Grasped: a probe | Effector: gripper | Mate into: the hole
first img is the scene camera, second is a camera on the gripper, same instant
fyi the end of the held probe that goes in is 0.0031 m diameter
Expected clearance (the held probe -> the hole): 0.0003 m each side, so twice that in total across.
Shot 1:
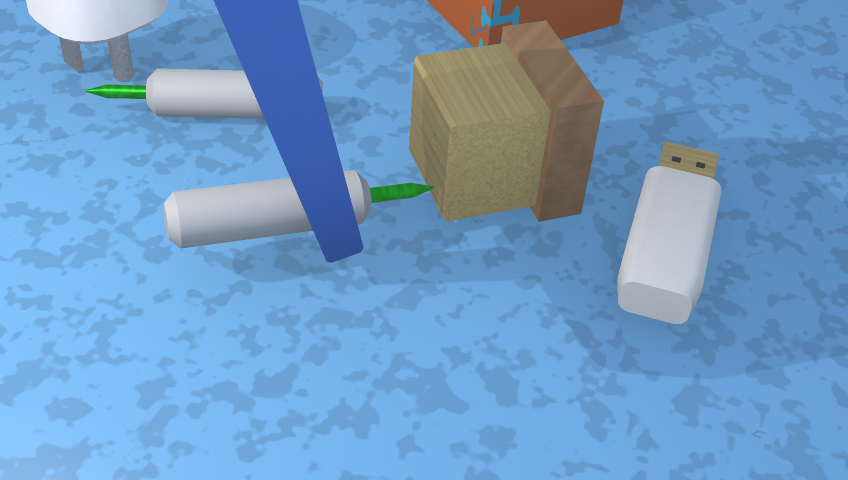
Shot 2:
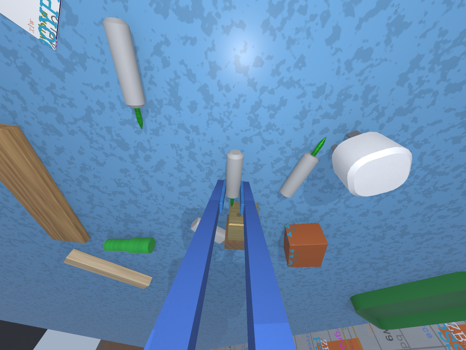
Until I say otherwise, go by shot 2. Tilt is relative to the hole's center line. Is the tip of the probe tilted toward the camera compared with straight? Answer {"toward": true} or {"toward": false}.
{"toward": false}
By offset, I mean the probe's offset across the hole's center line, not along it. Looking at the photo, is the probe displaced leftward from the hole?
Yes
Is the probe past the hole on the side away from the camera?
Yes
